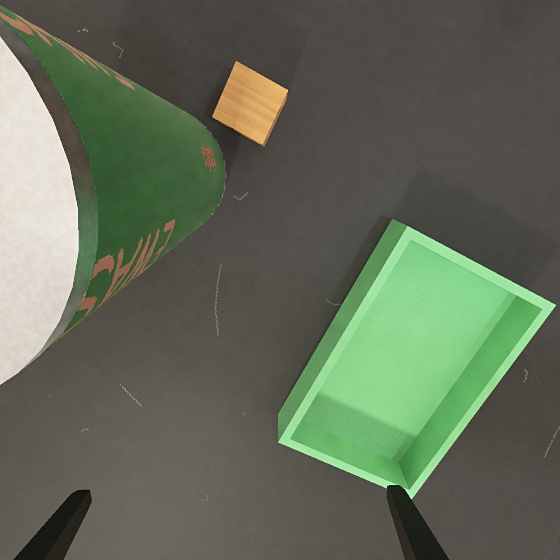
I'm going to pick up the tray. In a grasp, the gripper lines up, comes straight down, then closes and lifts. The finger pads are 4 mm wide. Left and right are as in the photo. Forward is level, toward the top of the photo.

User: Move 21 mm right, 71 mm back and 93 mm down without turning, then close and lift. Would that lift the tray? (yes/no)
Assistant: no

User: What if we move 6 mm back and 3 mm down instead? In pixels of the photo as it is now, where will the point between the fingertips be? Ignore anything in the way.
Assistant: [240, 502]

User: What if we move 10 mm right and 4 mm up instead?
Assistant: [282, 506]
